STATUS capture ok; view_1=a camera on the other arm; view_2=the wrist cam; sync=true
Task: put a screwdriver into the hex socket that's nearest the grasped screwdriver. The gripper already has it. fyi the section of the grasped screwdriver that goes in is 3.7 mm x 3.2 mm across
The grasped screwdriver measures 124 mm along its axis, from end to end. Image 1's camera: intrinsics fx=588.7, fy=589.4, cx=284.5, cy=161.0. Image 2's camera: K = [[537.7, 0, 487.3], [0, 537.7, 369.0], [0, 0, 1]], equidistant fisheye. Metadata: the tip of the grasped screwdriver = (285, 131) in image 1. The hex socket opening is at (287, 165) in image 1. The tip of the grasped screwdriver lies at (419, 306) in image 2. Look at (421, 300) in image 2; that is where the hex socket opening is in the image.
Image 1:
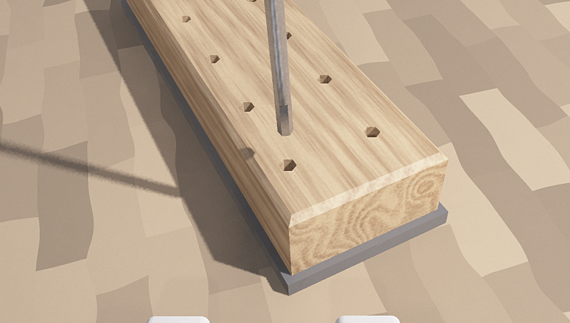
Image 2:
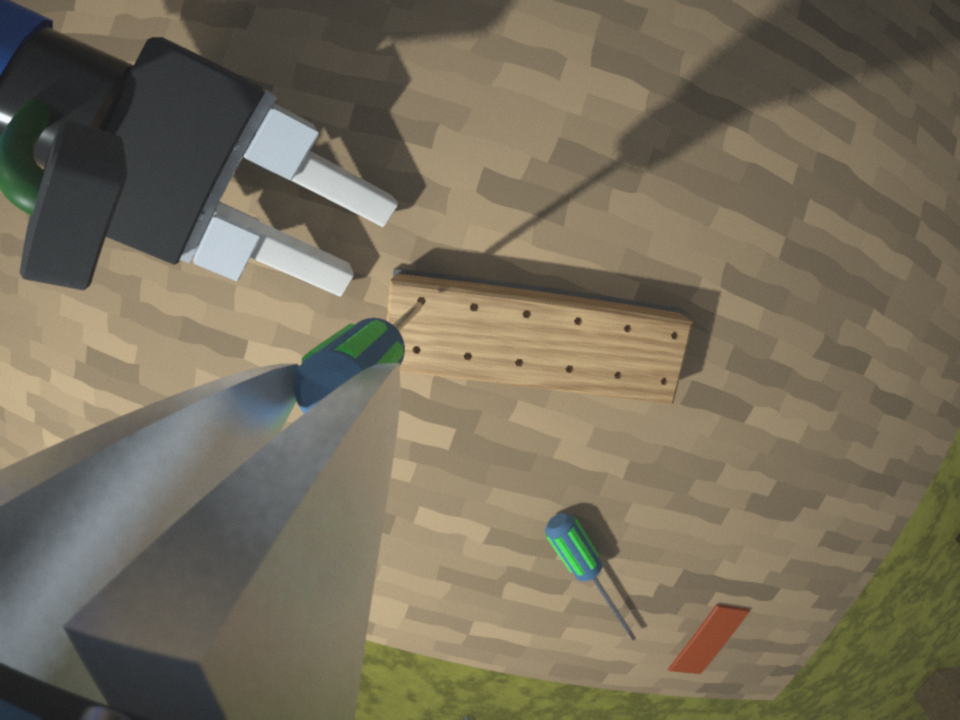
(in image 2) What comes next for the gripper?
Tilt the screwdriver's rear end 2.4 degrees right and 2.8 degrees toward the bottom of the picture, pivoting on its tip. Twist it 7.4 degrees clockwise, as seen from its rear end. Then guide it straight in.
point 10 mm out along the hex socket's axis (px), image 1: (285, 135)
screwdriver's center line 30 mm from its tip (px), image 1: (276, 23)
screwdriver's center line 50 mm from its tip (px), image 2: (395, 328)
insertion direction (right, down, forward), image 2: [0.00, -0.32, 0.95]
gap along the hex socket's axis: 10.9 mm
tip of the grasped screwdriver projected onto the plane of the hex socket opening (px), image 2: (421, 301)
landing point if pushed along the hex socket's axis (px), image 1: (287, 164)
